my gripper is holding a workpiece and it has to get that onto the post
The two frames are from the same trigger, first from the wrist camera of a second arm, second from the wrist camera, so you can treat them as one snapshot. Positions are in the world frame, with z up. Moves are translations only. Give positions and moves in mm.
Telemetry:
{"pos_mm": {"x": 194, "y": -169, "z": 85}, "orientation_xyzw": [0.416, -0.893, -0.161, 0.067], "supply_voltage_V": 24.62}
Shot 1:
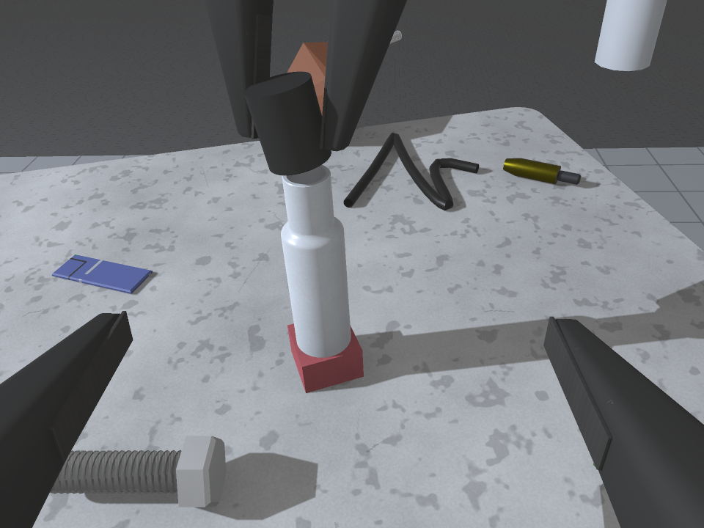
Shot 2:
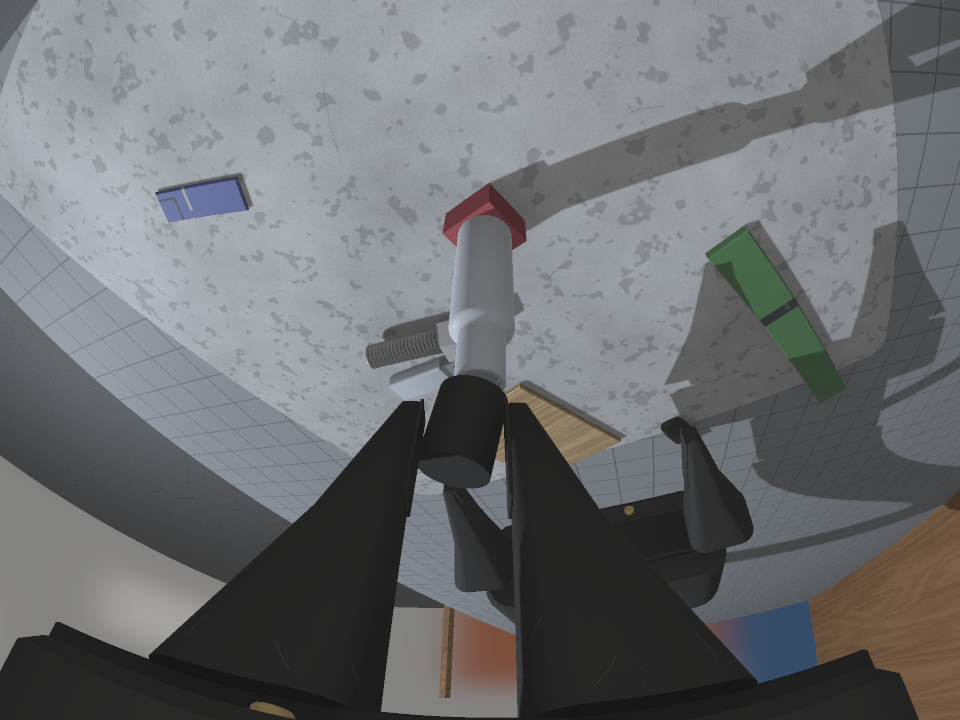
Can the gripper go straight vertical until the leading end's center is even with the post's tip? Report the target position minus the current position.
{"x": 0, "y": 0, "z": -4}
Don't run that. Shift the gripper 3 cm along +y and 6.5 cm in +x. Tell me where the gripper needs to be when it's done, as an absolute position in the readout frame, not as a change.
{"x": 259, "y": -139, "z": 85}
